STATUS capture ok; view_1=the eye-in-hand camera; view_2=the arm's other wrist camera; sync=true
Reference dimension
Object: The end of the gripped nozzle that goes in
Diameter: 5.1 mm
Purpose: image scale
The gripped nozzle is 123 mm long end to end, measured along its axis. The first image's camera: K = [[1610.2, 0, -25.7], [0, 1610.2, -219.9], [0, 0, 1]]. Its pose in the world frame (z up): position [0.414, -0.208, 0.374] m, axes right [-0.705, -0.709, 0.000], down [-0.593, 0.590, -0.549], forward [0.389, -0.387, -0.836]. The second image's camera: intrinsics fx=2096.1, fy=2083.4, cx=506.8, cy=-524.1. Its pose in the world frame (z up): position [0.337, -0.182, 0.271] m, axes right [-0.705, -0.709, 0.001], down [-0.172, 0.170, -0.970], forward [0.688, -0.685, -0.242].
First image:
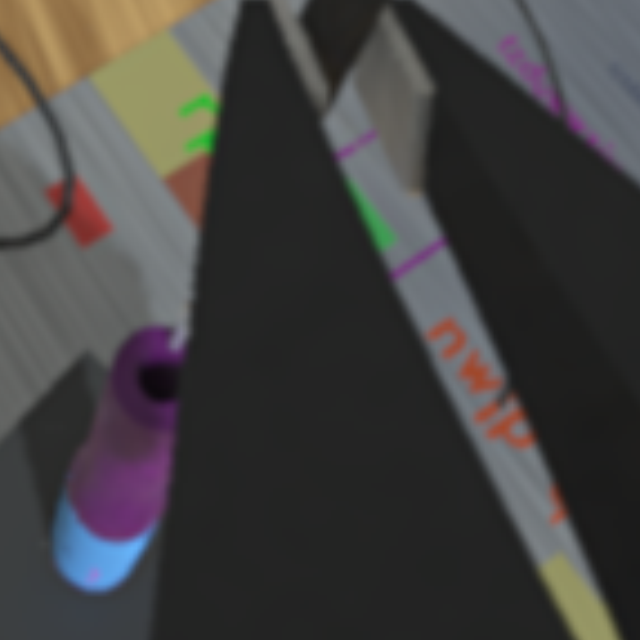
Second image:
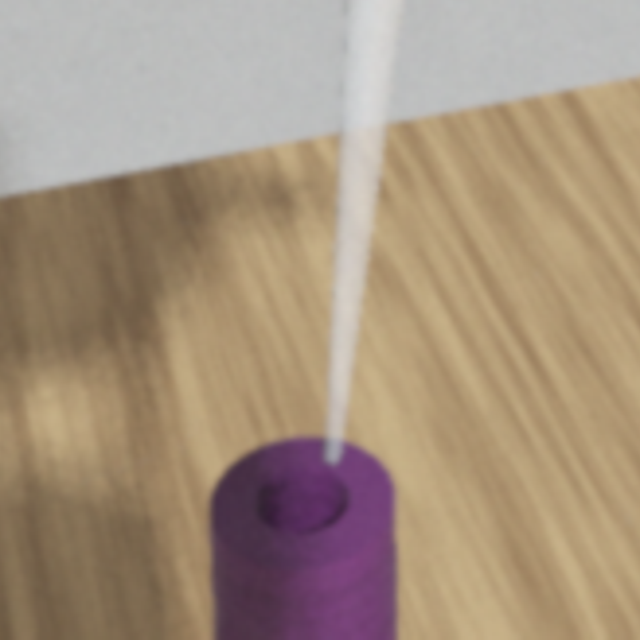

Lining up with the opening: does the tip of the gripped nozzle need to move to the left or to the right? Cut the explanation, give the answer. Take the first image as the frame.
Left
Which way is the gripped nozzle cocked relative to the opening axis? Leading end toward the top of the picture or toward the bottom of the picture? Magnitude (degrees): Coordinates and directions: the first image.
6.9° down
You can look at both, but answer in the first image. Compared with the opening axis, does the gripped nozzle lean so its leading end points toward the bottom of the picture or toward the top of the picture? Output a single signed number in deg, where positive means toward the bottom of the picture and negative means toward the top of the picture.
6.9
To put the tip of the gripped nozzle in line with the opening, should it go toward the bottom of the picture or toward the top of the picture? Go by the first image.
Down
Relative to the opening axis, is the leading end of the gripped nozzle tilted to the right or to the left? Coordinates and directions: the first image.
Left
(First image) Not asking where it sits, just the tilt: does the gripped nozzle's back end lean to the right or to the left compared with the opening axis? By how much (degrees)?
5.4° right
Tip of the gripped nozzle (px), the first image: [173, 345]
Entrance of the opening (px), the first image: [161, 377]
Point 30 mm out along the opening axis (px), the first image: [189, 309]
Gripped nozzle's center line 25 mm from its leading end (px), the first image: [216, 260]
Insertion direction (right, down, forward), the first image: [0.00, 0.55, 0.84]
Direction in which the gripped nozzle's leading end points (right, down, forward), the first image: [-0.09, 0.64, 0.76]
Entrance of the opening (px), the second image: [302, 500]
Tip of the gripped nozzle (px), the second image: [332, 458]
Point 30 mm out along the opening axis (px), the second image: [291, 98]
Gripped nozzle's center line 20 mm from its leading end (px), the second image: [357, 183]
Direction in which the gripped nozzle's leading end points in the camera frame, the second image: [-0.10, 0.99, 0.12]
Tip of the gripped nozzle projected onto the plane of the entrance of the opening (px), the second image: [332, 461]
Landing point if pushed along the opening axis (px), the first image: [173, 345]
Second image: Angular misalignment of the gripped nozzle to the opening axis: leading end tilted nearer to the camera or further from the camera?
Nearer
